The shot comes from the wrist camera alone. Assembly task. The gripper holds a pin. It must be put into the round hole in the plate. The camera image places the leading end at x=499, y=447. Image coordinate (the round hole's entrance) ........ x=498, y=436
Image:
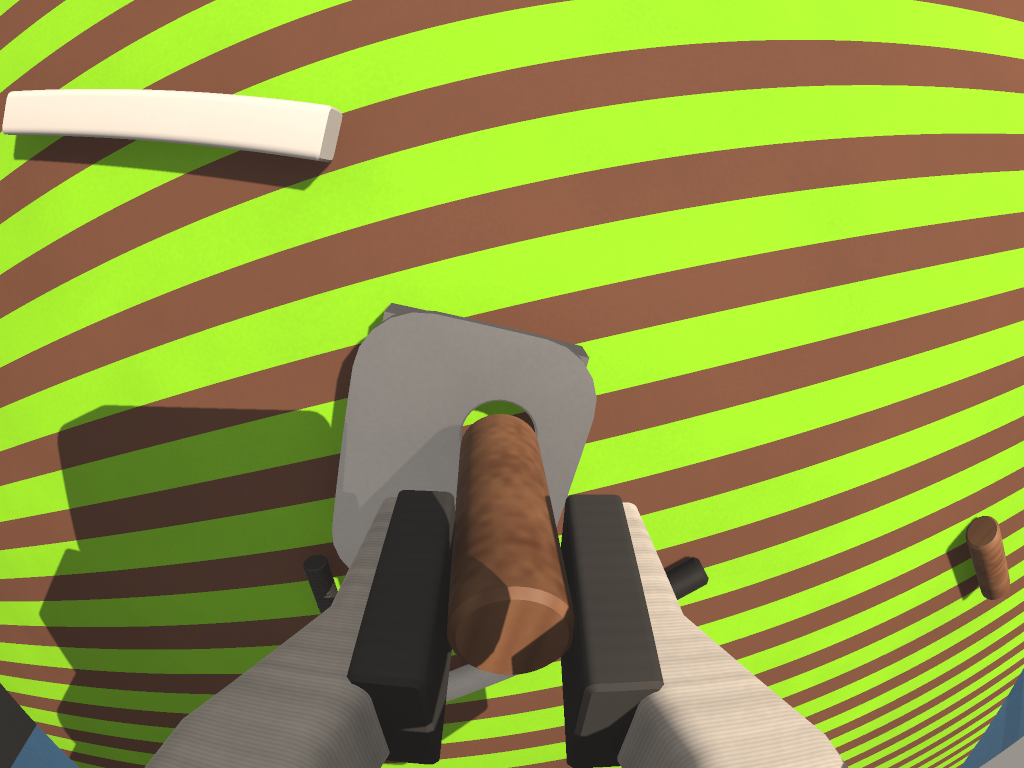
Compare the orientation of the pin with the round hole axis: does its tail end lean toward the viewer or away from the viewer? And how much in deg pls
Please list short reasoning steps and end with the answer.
If it were straight, the pin would be seen about 27° from end-on
It's seen about 27° from end-on
Its tail end leans 27 - 27 = 0°
Answer: 0 deg
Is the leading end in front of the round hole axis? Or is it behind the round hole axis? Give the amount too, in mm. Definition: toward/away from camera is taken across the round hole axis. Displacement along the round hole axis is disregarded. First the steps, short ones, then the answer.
Leading end at x=499, y=447, round hole at x=498, y=436
Gap along the axis ≈ 10.7 mm
Pushed straight in, it lands at x=497, y=420
Its miss has a component of 15.5 px toward the viewer
Scale that way ≈ 5.11 px/mm
Offset = 15.5 / 5.11 = 3.0 mm
Answer: 3.0 mm in front
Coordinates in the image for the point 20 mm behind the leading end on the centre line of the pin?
x=504, y=518
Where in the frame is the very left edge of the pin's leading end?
x=465, y=449
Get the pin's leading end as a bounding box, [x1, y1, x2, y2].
[465, 417, 533, 477]
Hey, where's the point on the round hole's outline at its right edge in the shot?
x=535, y=433
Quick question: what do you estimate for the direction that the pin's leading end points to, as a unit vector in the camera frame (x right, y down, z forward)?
[-0.04, -0.34, 0.94]
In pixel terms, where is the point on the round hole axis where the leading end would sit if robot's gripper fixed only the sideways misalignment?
x=500, y=464
